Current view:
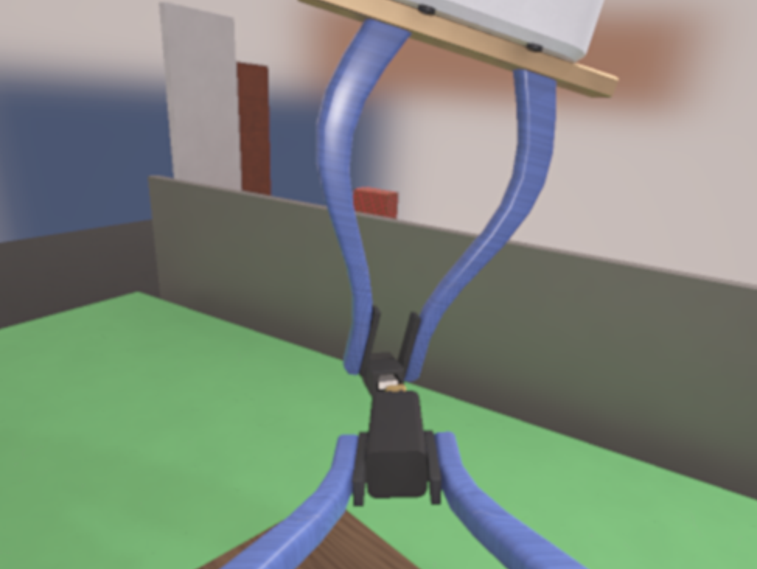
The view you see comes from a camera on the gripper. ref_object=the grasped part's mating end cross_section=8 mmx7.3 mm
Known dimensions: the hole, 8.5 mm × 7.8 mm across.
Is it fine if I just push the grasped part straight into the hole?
No. Tilt the grasped part's rear end 13.7 degrees right, pivoting on its tip. Then guide it straight in.

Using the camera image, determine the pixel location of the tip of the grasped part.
(395, 395)

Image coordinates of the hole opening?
(389, 385)

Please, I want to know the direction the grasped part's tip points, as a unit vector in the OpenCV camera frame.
[0.00, -0.25, 0.97]

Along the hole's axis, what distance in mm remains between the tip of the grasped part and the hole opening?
9.4 mm

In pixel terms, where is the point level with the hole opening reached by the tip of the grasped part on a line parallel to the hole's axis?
(389, 385)

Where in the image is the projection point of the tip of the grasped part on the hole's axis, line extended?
(395, 394)
